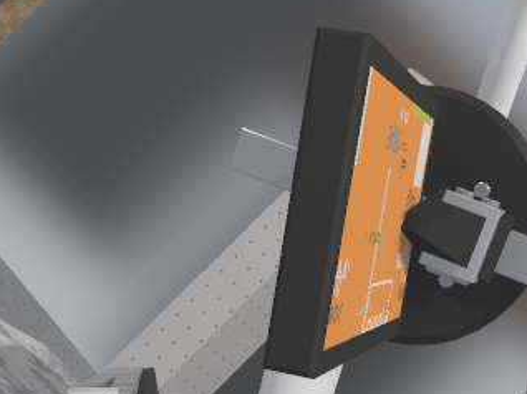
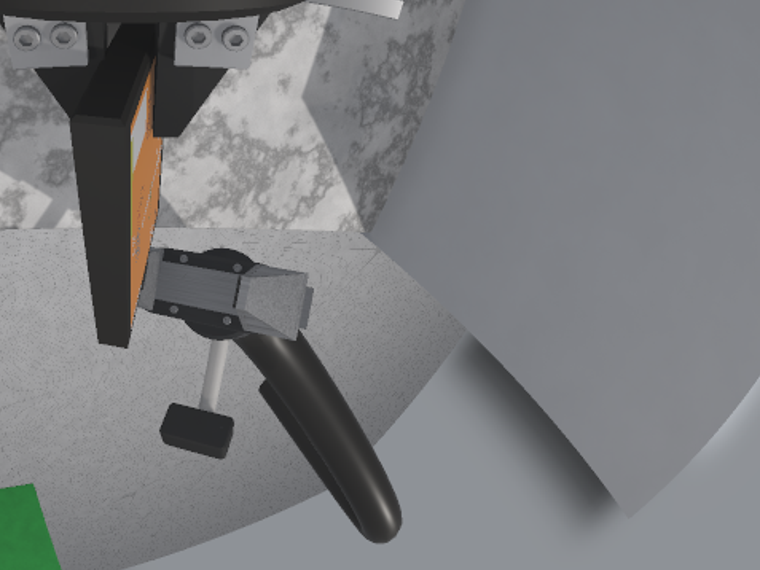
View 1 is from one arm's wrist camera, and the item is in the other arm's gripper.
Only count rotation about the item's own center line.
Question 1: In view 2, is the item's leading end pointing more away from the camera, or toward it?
away
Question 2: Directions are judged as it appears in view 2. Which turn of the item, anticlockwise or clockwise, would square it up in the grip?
anticlockwise
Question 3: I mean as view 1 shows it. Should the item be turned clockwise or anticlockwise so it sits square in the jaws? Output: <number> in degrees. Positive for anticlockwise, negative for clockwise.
-11
